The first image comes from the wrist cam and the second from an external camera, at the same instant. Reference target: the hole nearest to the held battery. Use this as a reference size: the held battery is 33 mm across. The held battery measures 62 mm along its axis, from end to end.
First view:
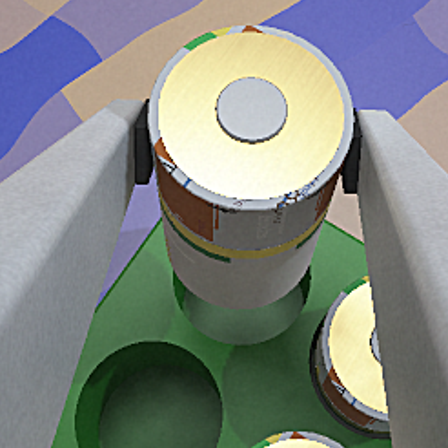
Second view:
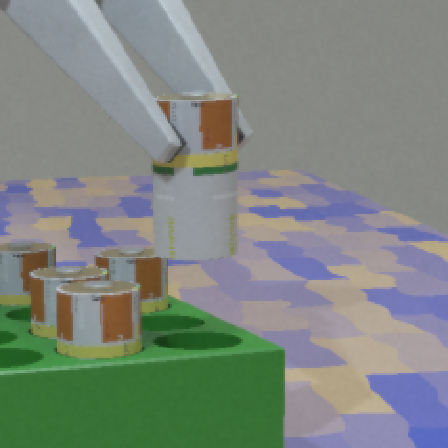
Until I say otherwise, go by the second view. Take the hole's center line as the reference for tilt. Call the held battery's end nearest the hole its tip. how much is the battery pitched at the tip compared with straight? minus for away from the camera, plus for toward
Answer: -3°

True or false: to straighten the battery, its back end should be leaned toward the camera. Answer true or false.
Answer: false
